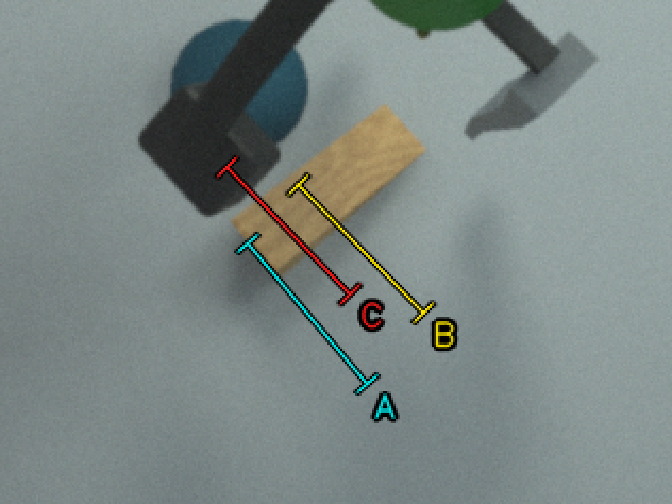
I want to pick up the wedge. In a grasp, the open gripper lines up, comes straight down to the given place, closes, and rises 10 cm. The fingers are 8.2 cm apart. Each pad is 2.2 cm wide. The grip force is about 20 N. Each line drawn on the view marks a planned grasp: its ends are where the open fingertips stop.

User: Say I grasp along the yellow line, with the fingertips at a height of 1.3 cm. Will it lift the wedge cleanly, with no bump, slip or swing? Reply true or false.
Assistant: false
